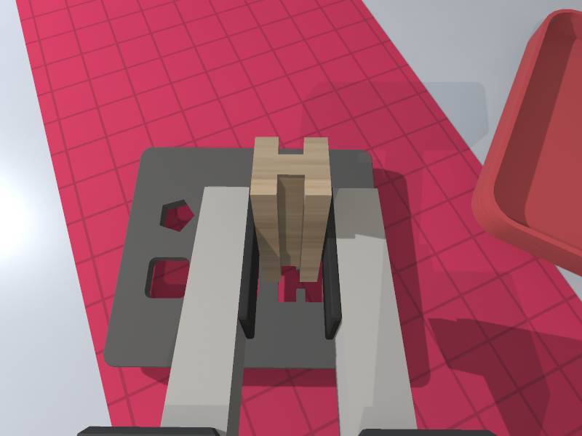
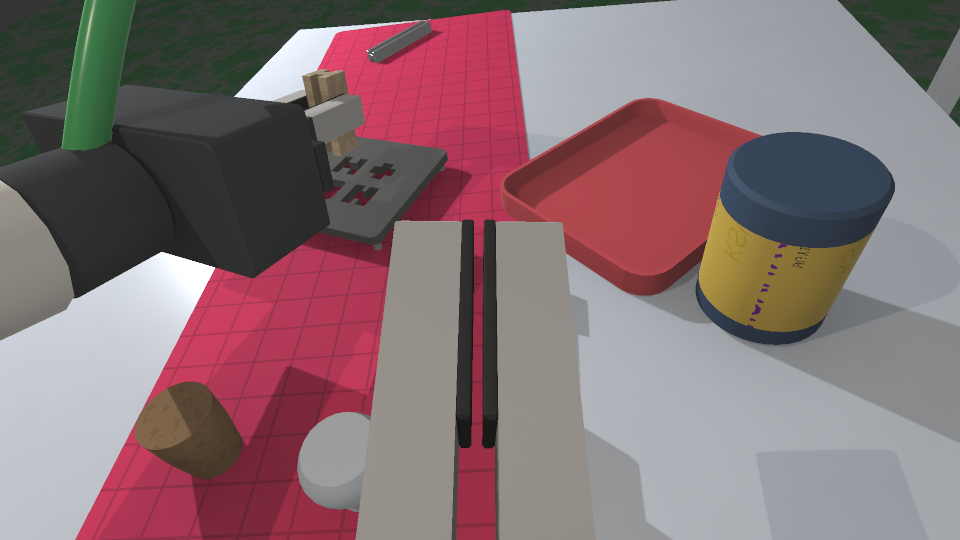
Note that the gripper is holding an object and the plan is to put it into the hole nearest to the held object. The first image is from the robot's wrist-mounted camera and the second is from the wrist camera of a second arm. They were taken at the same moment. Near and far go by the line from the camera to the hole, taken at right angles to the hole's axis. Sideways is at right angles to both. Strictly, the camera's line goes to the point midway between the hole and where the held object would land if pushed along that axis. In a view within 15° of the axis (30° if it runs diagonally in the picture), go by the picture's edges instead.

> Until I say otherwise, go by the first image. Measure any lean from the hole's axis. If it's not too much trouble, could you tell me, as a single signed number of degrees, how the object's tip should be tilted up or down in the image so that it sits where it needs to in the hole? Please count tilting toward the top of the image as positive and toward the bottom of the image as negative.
+12°

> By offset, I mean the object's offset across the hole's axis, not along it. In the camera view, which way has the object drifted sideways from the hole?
To the left

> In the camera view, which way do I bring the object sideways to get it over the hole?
To the right

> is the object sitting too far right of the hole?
no
